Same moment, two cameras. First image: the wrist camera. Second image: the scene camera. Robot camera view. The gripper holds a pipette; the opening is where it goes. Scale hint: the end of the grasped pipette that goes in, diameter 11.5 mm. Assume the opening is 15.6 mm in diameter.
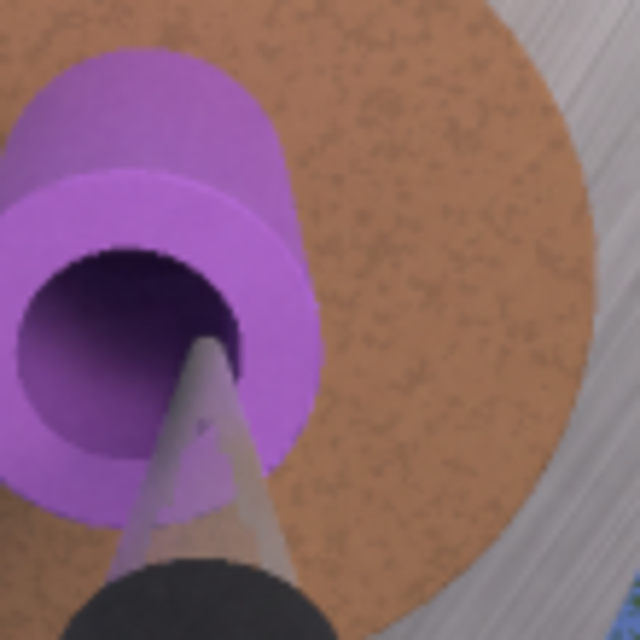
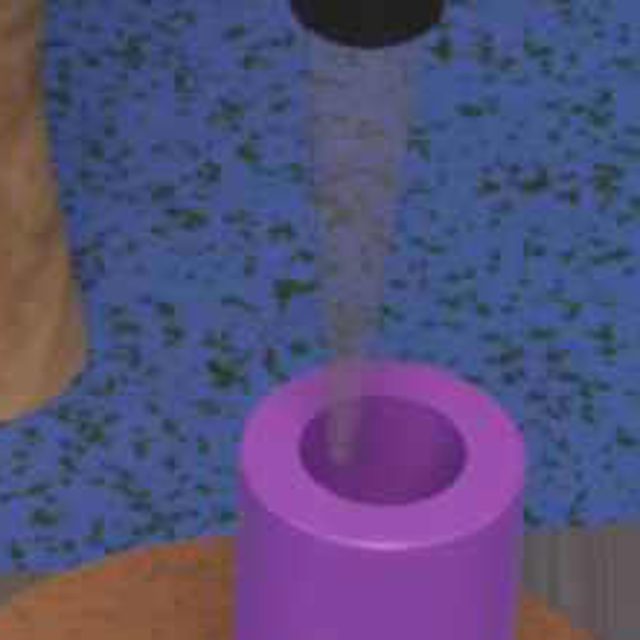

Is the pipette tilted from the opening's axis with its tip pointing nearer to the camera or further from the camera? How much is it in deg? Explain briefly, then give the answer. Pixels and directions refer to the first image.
Tip at [207, 352]
30 mm back along its center line: [203, 517]
If it were straight, that would be at [212, 506]
The difference has a component of 11.2 px further from the camera
At about 16.62 px/mm, that's 11.2 / 16.62 = 0.7 mm
Its back end leans asin(0.7 / 30) = 1° that way, so its tip points nearer to the camera
Answer: 1° nearer
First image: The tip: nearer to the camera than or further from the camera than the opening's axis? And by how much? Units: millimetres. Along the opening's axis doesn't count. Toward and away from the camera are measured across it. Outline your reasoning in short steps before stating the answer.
The first image: tip at [207, 352], opening at [129, 355]
The second image: tip at [340, 454], opening at [382, 450]
Let g be the gap along the axis, d the offset away from the first image's camera, and s the offset to the right in the first image
s ≈ 5.3 mm
In the first image it looks -0.6 mm out along the axis: 0.29 g + 0.96 d - 0.06 s = -0.6
In the second image it looks -0.6 mm out along the axis: 0.75 g + 0.55 d - 0.35 s = -0.6
Solving: g = 2.4 mm, d = -1.0 mm
Answer: 1.0 mm nearer
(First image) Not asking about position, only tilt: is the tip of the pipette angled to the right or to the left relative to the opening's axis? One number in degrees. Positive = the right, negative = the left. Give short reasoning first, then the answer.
Tip at [207, 352]
30 mm back along its center line: [203, 517]
If it were straight, that would be at [212, 506]
The difference has a component of 8.2 px to the left
At about 18.39 px/mm, that's 8.2 / 18.39 = 0.4 mm
Its back end leans asin(0.4 / 30) = 1° that way, so its tip points to the right
Answer: 1
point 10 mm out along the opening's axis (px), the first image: [125, 399]
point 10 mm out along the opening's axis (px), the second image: [387, 368]
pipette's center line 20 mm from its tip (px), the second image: [350, 283]
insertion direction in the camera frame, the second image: [-0.01, 0.77, 0.64]
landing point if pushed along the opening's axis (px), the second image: [339, 474]
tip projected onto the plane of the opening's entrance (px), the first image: [206, 342]
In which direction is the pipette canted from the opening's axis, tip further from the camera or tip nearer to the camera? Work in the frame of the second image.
nearer
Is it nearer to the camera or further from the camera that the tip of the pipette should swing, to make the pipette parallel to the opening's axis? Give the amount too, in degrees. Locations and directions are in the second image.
2° further
